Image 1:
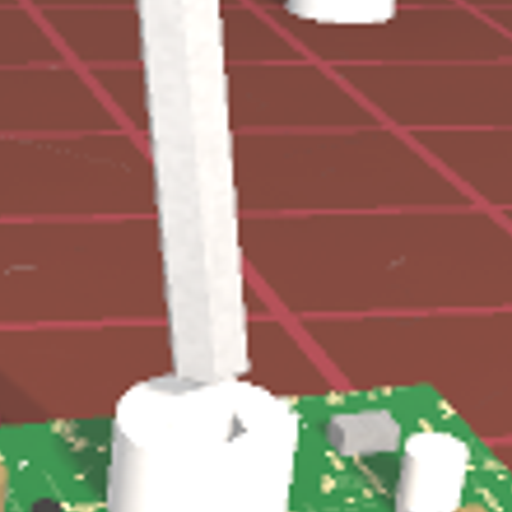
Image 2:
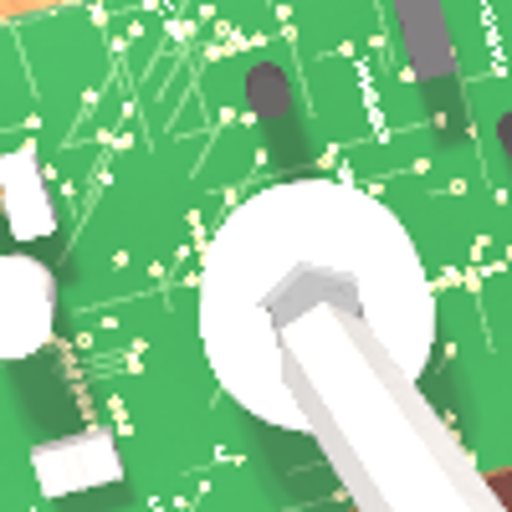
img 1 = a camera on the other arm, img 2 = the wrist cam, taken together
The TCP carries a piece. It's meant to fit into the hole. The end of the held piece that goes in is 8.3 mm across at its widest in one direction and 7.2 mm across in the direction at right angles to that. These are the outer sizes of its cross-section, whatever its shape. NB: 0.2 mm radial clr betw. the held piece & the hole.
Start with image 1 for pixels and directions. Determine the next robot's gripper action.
Tilt the piece's back end 11° to the right and 3° toward the viewer, pivoting on its tip. Turn it 14° anticlockwise, as seen from its back end. Move the piece 1 mm toward the viewer. Then guide it straight in.
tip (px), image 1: [210, 370]
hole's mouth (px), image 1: [207, 416]
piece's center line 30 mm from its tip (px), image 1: [184, 82]
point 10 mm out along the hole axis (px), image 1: [218, 329]
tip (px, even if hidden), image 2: [323, 349]
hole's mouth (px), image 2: [319, 323]
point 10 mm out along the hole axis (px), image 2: [325, 357]
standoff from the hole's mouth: 5 mm
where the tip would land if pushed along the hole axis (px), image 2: [320, 332]
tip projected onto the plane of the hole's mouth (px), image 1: [205, 412]
